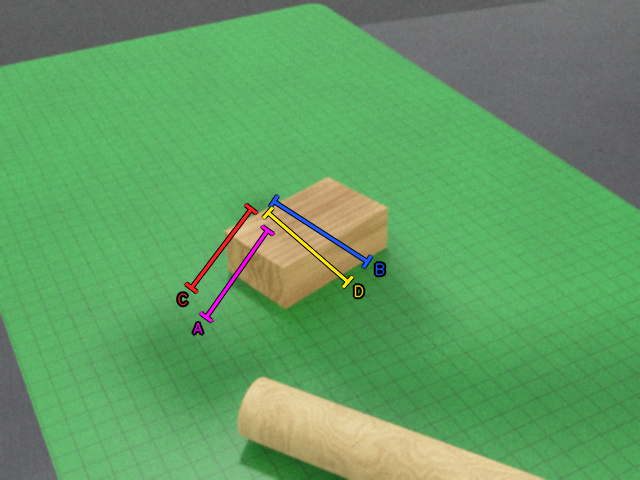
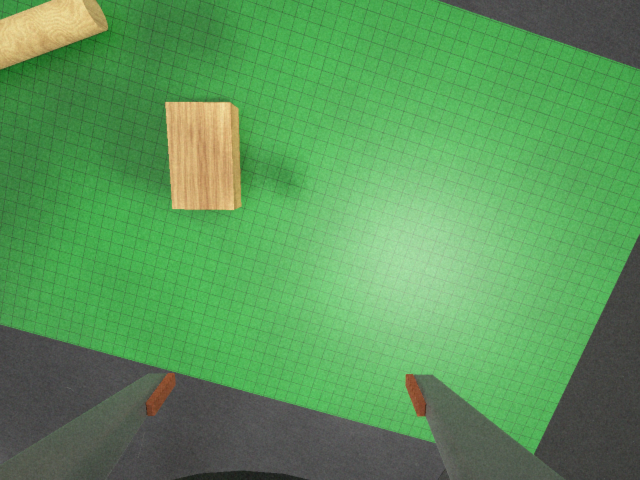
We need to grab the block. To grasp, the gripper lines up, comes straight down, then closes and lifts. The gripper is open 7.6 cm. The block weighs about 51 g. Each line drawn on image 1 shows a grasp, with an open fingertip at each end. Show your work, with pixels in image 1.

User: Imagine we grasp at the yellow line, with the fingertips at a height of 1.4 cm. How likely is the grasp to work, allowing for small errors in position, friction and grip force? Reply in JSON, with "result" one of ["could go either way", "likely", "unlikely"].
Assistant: Open fingertips: (268, 212) and (347, 281)
Way in: clear.
The fingers overlap it by 1.1 cm from their tips.
Width at the pads: 4.6 cm
Once gripped, the pads press on it about 10° from head-on.
Weight: about 51 g
Center of mass: (308, 239), 0.5 cm horizontally from the middle of where it's gripped
The pads can hold that.
Answer: {"result": "likely"}
